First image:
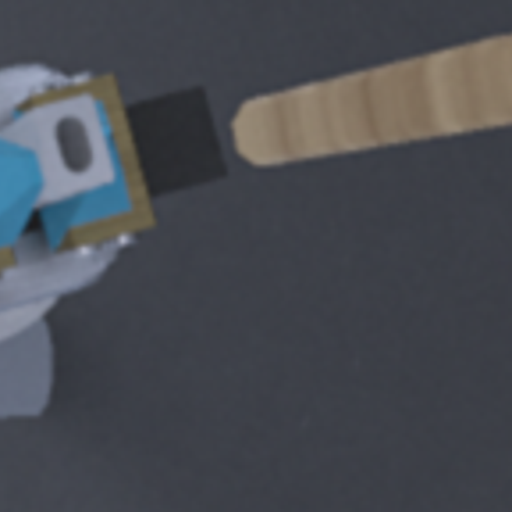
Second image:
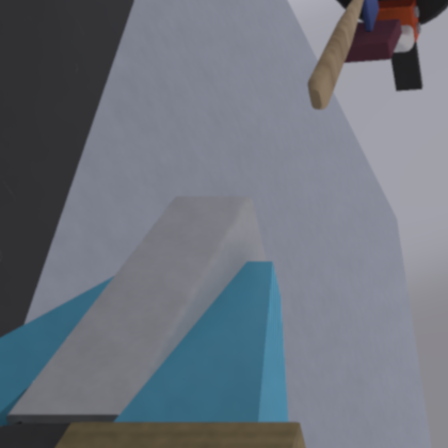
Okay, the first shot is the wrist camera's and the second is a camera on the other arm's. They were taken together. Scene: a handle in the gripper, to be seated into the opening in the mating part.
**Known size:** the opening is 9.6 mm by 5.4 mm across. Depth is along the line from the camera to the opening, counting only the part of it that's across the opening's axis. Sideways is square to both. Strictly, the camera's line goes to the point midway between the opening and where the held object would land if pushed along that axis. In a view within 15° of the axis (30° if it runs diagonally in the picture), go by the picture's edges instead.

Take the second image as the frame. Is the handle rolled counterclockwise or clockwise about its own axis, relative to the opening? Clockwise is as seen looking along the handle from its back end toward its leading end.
clockwise
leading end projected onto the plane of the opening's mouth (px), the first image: (107, 184)
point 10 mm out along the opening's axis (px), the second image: (247, 202)
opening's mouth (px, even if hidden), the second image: (224, 241)
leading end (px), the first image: (243, 135)
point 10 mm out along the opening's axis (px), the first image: (89, 137)
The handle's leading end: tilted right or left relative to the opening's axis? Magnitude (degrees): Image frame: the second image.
2° right
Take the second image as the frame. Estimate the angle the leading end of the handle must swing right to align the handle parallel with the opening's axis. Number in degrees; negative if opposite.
-2
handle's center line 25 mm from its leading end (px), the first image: (336, 116)
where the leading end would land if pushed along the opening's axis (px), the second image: (211, 285)
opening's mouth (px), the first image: (74, 144)
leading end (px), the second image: (315, 99)
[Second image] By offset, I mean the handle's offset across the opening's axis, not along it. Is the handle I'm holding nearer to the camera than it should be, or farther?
It's farther than it should be.
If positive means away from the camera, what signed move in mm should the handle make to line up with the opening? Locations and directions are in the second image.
-8.5 mm
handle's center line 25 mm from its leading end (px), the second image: (330, 66)
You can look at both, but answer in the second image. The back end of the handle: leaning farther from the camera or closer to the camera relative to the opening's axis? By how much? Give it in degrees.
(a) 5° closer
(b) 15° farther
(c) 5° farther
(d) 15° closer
c
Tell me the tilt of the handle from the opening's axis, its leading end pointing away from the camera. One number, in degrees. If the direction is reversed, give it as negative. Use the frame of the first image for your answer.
-4
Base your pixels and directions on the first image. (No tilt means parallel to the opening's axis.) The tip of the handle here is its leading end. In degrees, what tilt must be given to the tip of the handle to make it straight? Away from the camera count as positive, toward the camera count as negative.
+4°
